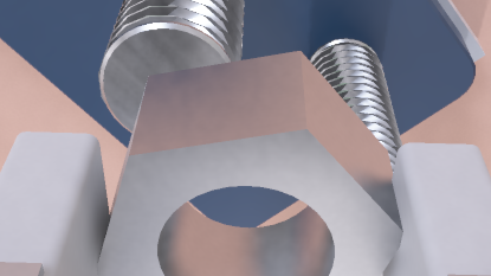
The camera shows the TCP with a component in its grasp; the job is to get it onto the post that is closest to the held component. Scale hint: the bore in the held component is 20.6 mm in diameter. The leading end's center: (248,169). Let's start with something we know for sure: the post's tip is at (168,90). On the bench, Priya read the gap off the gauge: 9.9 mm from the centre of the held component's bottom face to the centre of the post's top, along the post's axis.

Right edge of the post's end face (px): (233,97)
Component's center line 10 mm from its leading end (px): (247,217)

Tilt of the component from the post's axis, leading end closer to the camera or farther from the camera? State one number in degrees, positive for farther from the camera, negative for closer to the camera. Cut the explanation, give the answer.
0.0

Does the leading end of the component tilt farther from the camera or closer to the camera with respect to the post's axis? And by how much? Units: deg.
0.0 degrees
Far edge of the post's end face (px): (165,144)
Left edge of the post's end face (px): (103,82)
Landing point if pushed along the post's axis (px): (249,129)

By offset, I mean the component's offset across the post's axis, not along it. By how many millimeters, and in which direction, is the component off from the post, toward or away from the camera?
4.8 mm away from the camera

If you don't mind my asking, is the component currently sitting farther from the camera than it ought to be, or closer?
farther
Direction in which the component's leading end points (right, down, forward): [0.01, -0.67, 0.74]
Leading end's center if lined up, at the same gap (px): (161,129)
